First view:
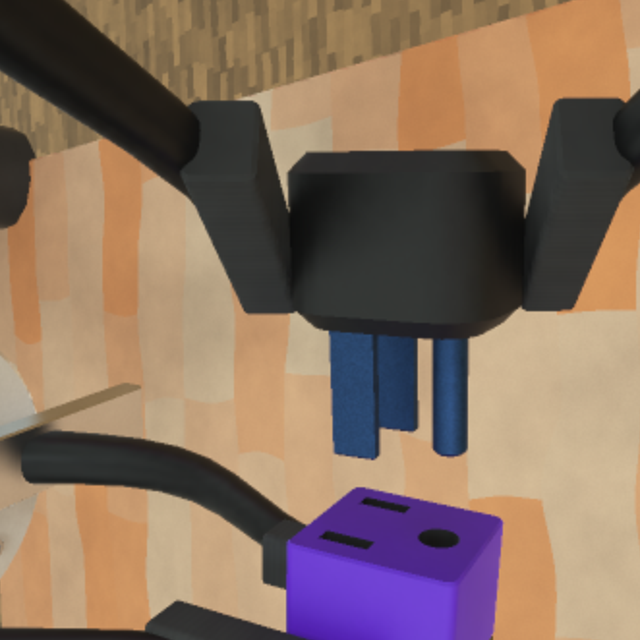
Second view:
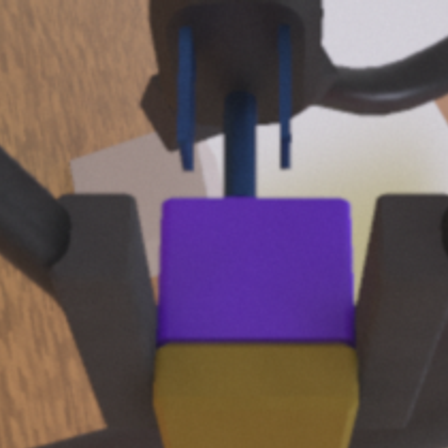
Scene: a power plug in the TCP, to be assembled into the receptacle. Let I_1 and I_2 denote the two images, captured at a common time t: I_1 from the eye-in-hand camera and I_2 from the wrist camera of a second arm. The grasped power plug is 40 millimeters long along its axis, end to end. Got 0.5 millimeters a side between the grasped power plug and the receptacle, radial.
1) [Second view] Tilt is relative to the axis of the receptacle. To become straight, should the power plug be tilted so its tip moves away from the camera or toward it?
It should be tilted so its tip moves toward the camera.
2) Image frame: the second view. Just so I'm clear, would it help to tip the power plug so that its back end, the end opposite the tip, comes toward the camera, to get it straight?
No
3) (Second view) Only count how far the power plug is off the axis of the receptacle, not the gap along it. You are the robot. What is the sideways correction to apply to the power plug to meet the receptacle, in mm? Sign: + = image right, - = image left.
+2.4 mm
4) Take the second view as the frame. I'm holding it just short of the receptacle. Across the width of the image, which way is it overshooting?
To the left.
